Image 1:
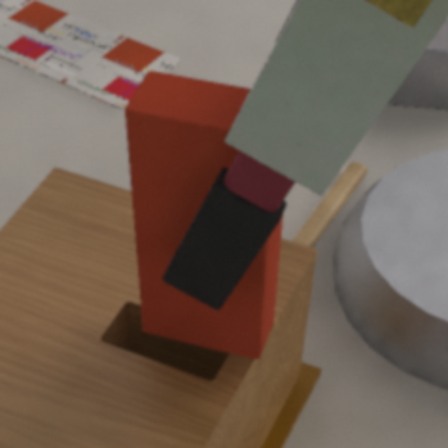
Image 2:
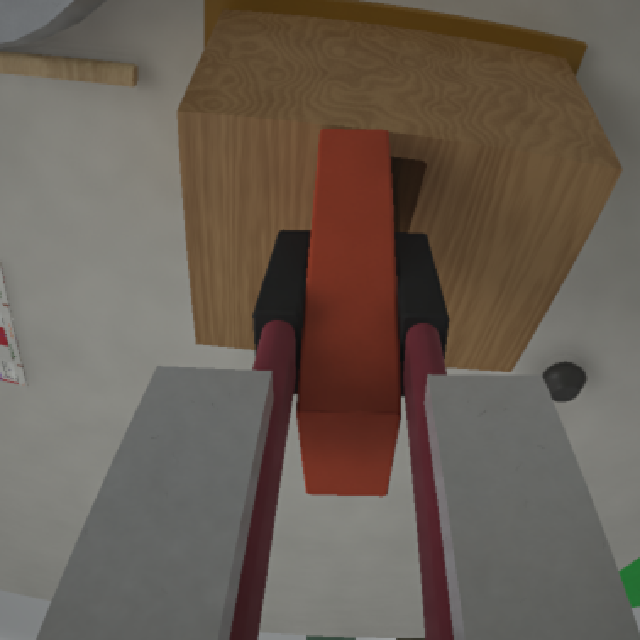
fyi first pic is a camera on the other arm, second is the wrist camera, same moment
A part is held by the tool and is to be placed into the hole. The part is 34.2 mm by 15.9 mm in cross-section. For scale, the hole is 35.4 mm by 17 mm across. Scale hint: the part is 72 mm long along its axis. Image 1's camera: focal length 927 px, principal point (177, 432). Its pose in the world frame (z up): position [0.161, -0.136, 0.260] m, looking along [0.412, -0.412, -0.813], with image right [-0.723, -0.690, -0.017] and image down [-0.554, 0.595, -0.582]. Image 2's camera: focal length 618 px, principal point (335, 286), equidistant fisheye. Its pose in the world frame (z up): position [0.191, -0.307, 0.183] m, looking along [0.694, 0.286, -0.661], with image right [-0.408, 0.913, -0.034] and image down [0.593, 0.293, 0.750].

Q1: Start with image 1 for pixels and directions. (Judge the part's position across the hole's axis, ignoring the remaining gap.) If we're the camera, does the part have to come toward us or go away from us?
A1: toward us
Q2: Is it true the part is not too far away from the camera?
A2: No
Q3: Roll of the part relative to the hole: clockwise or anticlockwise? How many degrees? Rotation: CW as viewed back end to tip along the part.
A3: 7° anticlockwise
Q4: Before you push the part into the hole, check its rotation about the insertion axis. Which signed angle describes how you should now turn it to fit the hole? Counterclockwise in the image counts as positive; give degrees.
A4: -7°
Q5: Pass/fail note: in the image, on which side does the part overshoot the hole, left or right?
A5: Right
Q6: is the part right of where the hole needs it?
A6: yes
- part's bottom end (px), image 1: (208, 326)
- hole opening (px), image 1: (168, 340)
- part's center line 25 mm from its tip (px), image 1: (208, 260)
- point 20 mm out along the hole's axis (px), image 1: (166, 289)
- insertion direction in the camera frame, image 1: [0.02, 0.58, 0.81]
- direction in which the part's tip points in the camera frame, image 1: [0.03, 0.58, 0.81]
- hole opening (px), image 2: (381, 211)
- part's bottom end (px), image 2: (353, 185)
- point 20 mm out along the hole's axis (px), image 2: (382, 267)
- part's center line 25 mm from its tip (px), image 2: (352, 259)
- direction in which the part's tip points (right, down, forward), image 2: [0.03, -0.76, 0.65]
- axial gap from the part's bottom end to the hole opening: 1 mm
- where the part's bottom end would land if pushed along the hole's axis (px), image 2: (353, 182)
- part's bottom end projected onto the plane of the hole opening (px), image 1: (208, 329)
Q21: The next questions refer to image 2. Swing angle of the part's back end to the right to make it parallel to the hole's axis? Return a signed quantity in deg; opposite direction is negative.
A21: 0
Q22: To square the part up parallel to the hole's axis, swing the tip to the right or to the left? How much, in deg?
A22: 0°
